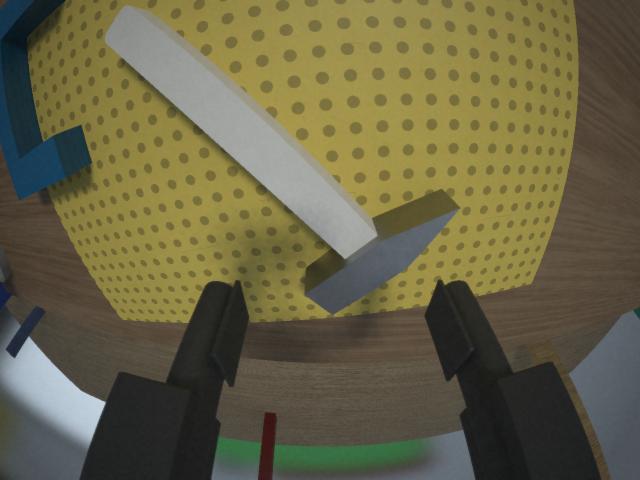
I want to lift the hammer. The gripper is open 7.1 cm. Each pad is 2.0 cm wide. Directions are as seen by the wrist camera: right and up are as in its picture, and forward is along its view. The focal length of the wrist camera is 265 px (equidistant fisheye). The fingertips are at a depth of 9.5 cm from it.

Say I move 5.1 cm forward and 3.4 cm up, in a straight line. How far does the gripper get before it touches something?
About 4.1 cm

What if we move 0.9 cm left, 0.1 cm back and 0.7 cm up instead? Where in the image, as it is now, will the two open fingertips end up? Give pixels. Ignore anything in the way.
(221, 280) and (411, 281)
